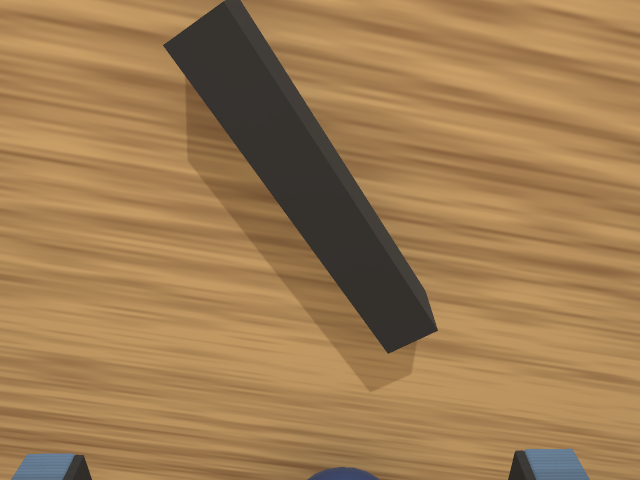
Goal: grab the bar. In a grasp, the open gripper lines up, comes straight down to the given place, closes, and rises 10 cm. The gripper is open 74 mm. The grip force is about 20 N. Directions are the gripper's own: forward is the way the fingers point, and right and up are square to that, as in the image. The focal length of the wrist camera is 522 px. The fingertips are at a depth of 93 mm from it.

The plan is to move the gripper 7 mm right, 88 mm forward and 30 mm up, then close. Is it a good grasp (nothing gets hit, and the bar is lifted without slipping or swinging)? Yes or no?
Yes

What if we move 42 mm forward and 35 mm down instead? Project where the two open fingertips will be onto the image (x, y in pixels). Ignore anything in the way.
(177, 429) and (440, 426)

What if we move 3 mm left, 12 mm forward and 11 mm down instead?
(112, 464) and (466, 461)

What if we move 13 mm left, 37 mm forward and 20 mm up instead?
(76, 273) and (408, 269)

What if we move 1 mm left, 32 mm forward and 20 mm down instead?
(156, 422) and (451, 419)
